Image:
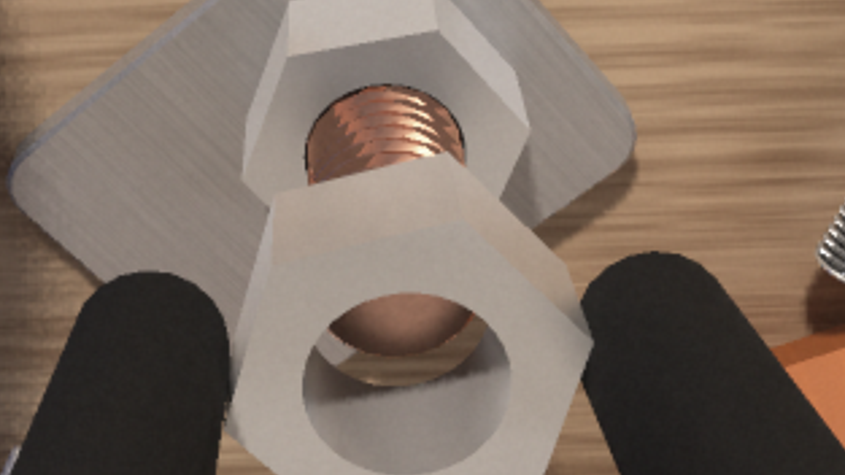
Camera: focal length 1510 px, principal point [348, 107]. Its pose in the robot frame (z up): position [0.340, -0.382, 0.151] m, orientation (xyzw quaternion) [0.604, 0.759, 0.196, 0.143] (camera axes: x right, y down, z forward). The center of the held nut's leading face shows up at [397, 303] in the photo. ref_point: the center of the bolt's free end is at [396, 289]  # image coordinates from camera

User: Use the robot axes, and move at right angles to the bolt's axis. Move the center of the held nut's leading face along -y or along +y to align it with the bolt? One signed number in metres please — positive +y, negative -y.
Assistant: 0.000

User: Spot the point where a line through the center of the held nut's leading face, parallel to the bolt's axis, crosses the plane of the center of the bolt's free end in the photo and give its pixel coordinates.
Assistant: [396, 290]

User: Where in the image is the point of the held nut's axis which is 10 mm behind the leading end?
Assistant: [404, 363]

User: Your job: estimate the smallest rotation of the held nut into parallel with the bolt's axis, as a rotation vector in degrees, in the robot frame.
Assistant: [-1, 7, 0]

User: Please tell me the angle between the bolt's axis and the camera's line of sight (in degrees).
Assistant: 35

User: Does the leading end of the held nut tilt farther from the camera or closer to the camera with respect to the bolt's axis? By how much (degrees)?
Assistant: 7° farther

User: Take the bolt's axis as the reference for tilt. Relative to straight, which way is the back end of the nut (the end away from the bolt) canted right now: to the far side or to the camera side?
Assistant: Camera side

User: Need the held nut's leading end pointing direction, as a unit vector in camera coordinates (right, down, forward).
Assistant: [-0.03, -0.35, 0.94]

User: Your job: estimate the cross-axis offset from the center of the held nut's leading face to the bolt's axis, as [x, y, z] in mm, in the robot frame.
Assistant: [-0.1, 0.0, 0.0]

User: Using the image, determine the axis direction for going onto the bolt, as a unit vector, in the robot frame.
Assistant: [0.00, 0.00, -1.00]
